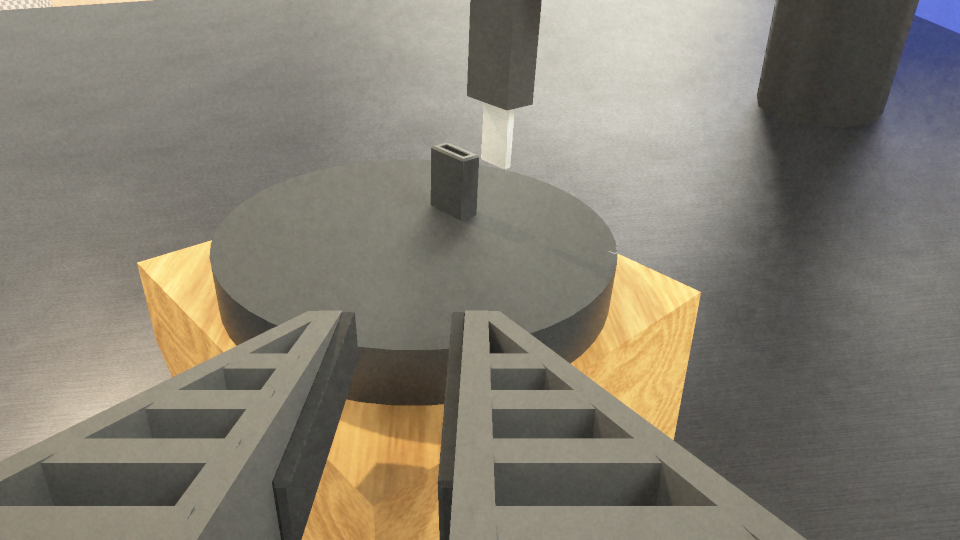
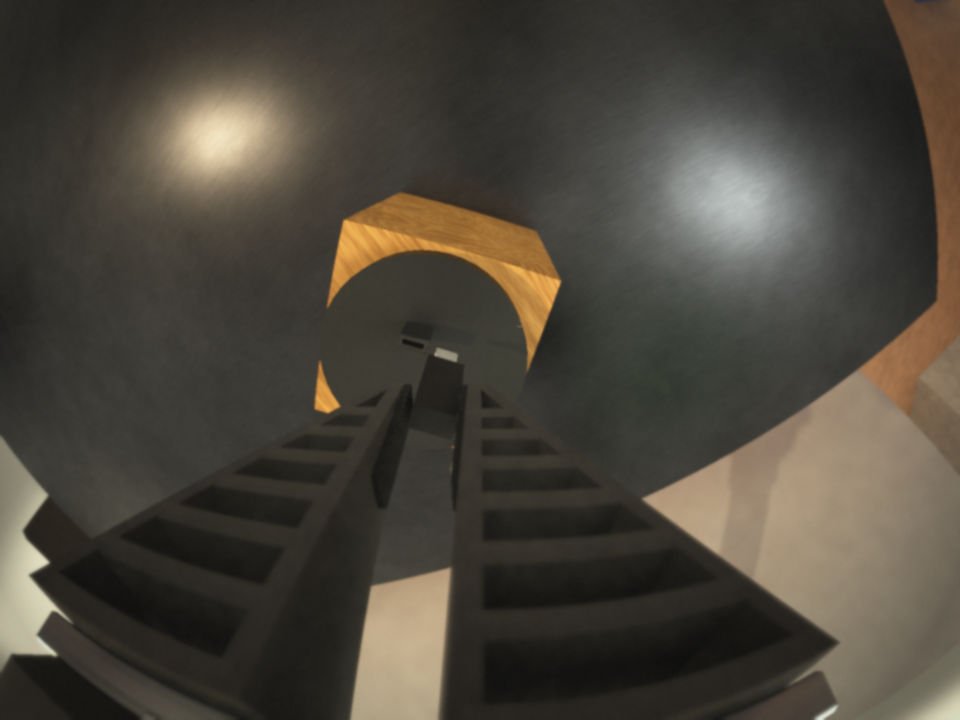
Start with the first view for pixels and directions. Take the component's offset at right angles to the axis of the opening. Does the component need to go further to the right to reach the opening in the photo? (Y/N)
N

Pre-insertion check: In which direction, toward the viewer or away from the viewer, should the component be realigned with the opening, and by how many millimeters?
Away from the viewer, 7.4 mm

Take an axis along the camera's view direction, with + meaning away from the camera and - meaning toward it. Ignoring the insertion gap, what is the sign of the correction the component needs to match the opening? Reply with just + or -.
+

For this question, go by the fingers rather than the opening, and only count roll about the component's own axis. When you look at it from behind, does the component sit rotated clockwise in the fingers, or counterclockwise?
clockwise

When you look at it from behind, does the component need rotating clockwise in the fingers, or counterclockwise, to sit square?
counterclockwise

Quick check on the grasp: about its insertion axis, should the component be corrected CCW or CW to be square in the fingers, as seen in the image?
CCW
